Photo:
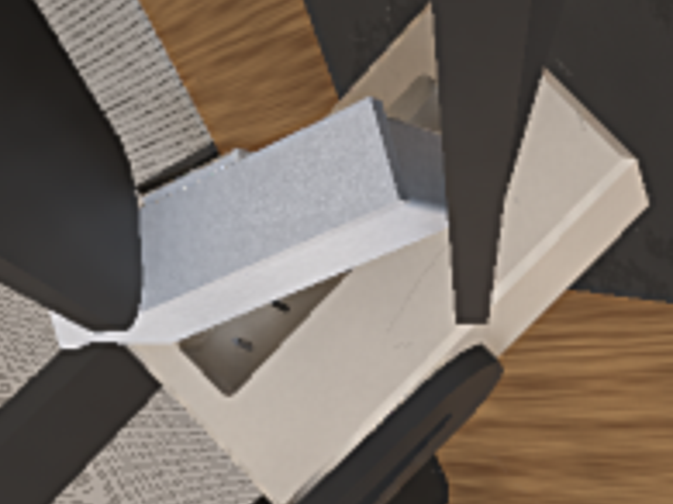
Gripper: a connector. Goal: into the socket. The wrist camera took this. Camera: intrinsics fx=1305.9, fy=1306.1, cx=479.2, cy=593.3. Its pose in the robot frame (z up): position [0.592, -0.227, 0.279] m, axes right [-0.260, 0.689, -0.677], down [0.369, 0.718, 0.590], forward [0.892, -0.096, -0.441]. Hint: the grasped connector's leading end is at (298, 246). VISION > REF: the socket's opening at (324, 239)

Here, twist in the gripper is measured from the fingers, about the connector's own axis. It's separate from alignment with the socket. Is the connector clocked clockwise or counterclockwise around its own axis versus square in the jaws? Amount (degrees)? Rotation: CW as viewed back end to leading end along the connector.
16° counterclockwise
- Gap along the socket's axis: 6.8 mm
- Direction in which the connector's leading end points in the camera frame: [0.44, -0.16, 0.89]
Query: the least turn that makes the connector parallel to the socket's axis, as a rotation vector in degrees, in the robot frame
[-4, -15, -5]
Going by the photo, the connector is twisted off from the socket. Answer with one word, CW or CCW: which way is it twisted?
CW
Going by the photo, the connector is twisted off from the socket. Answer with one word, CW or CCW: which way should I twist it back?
CCW
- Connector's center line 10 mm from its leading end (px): (239, 237)
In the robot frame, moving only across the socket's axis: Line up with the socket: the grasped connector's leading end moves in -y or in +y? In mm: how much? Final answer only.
1.1 mm -y
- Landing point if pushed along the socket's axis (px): (319, 259)
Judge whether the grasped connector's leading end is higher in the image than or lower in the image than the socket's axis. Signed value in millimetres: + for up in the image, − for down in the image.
-2.1
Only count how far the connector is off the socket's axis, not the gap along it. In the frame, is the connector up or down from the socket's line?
It's down from the line in the frame.
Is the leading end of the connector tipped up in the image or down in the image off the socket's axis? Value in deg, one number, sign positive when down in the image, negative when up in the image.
-6
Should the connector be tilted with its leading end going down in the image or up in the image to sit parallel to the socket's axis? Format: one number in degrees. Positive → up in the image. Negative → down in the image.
-6
